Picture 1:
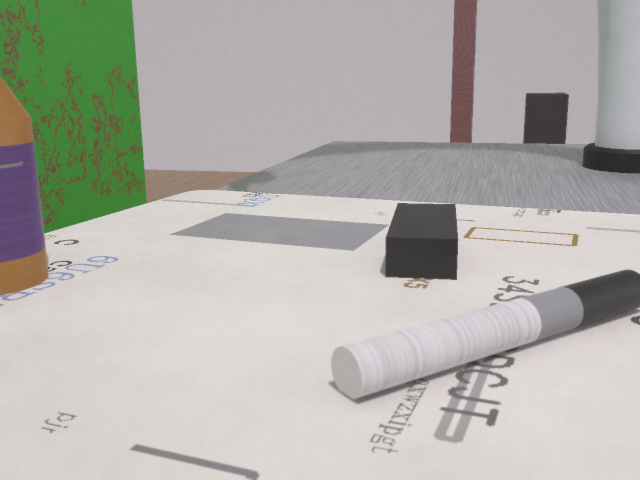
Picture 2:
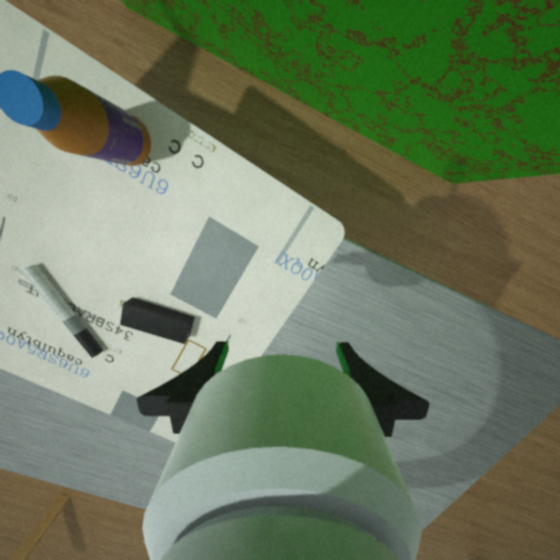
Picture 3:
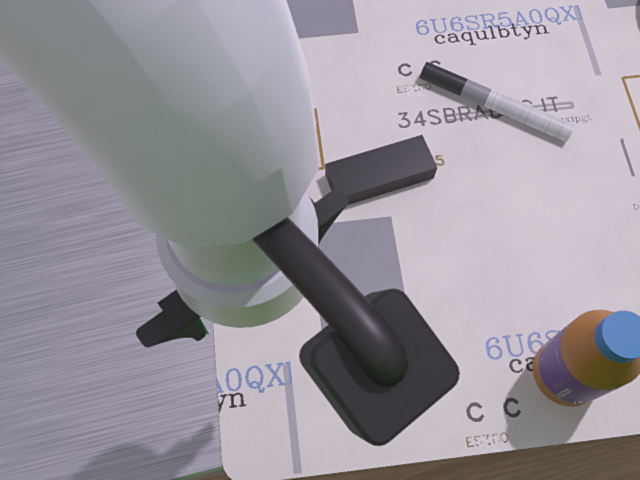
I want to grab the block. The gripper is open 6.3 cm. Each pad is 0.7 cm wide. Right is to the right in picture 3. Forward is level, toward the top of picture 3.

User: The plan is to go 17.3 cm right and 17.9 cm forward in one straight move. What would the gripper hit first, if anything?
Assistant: Nothing
